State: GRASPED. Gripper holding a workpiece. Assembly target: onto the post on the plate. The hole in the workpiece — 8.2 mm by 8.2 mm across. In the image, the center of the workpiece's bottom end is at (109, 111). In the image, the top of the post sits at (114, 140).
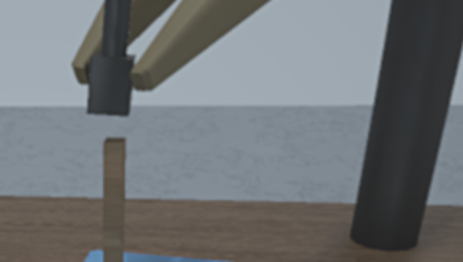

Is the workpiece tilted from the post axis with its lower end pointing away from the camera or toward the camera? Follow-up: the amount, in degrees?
4 deg toward
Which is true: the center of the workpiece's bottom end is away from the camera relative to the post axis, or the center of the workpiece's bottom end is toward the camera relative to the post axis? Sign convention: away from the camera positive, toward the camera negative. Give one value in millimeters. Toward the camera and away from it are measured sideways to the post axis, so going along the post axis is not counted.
-1
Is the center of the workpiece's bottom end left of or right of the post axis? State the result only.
Left
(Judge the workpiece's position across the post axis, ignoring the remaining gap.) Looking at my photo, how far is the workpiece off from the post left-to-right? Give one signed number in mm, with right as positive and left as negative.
-2 mm
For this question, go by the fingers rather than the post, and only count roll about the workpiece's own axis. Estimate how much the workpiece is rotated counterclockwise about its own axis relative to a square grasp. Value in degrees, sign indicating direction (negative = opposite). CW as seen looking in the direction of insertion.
+31
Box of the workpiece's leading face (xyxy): [86, 106, 131, 117]
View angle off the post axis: 74 deg
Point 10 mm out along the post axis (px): (114, 114)
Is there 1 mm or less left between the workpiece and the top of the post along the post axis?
No
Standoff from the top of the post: 11 mm
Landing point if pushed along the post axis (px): (109, 140)
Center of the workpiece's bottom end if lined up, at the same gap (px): (114, 111)
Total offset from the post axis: 2 mm
